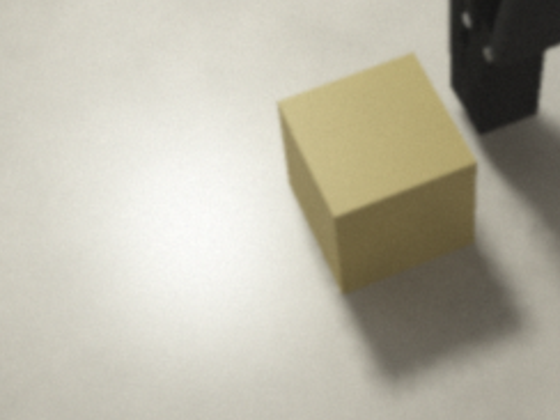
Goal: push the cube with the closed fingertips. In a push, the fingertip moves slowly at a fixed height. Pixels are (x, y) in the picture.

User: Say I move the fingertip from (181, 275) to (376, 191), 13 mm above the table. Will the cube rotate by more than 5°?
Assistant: No.
